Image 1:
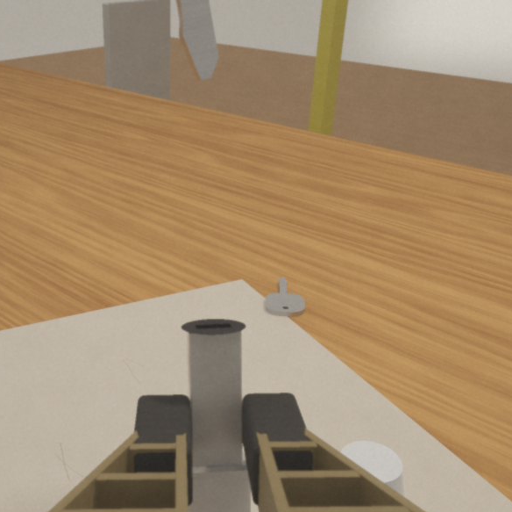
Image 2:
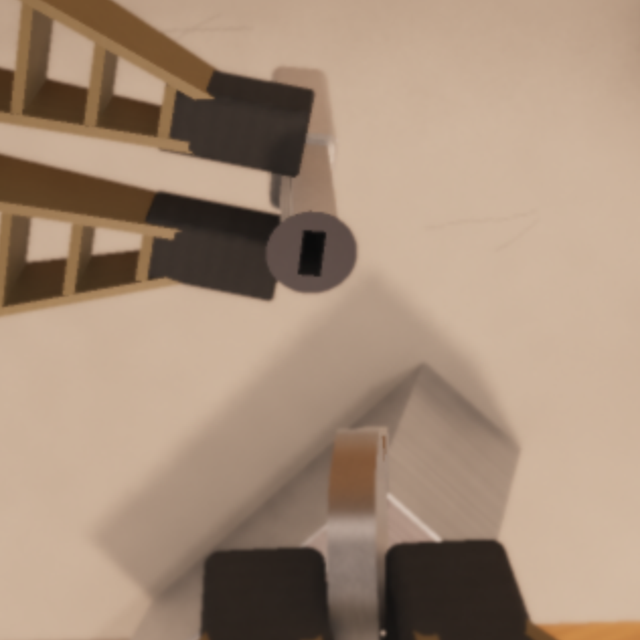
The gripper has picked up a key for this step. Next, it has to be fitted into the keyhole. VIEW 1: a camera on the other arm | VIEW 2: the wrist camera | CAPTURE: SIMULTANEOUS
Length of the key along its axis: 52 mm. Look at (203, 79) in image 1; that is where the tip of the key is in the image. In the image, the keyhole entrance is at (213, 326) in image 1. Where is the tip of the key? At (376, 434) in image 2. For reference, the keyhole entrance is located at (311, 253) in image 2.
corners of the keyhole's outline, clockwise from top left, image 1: (195, 325), (229, 323), (232, 327), (196, 329)
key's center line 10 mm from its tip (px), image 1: (192, 19)
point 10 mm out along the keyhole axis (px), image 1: (212, 273)
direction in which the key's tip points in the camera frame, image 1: [0.22, 0.91, 0.36]
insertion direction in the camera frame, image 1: [0.04, 0.97, 0.23]
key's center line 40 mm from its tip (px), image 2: (363, 610)
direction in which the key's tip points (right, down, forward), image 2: [0.11, -0.30, 0.95]
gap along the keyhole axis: 44.1 mm
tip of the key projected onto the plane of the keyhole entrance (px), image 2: (348, 253)
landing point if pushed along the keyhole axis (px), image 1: (208, 320)
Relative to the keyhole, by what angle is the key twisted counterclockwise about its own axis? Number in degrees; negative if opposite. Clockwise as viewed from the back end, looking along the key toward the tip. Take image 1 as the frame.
10
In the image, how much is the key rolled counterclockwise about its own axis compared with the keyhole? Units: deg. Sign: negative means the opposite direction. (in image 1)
10
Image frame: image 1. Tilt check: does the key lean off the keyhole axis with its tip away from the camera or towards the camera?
away
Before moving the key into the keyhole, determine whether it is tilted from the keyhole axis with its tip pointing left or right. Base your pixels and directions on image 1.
right
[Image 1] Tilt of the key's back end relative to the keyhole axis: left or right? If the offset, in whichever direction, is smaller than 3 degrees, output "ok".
left
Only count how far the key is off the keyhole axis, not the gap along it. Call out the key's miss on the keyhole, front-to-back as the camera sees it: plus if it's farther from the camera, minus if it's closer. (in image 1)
+4.7 mm
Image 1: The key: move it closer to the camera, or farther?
Closer
